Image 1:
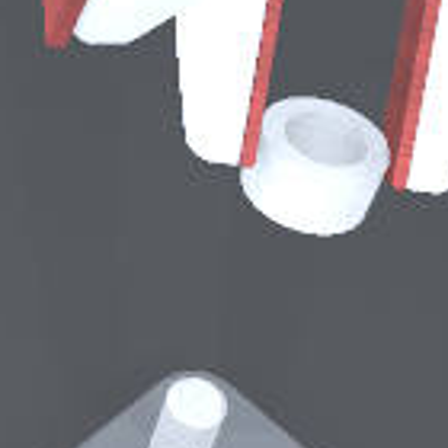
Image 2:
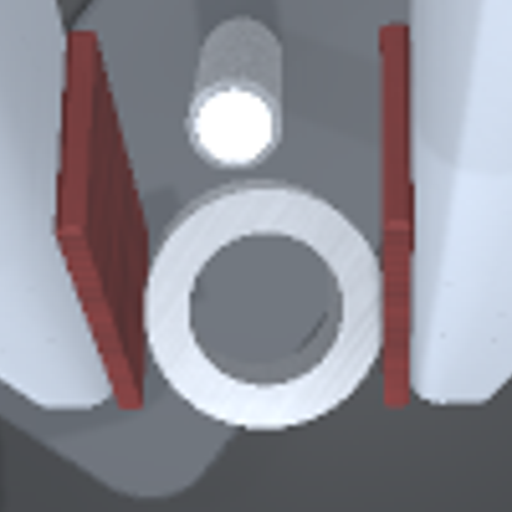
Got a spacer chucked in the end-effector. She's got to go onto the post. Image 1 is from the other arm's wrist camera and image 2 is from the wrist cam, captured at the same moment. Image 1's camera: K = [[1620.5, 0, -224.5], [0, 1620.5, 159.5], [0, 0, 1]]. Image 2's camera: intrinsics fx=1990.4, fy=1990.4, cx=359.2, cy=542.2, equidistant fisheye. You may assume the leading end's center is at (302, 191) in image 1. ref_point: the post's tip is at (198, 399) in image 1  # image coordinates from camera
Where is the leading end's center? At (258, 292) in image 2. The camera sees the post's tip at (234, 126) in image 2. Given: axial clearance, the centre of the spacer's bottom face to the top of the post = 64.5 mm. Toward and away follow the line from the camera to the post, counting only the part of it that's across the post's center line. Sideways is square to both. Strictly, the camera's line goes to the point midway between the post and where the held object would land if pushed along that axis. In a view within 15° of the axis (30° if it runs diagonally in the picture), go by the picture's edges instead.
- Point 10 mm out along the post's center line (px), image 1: (209, 370)
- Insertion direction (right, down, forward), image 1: [0.00, 0.63, 0.77]
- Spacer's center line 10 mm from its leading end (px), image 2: (265, 307)
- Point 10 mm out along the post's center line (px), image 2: (232, 145)
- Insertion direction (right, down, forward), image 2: [-0.04, -0.41, 0.91]
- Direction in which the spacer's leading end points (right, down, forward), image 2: [-0.10, -0.25, 0.96]
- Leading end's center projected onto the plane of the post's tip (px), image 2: (264, 130)
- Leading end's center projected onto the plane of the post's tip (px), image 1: (216, 405)
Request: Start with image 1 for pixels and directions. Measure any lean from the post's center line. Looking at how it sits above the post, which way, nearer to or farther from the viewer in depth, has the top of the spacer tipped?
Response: Away from the viewer
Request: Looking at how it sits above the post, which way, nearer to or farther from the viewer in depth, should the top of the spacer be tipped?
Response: Toward the viewer
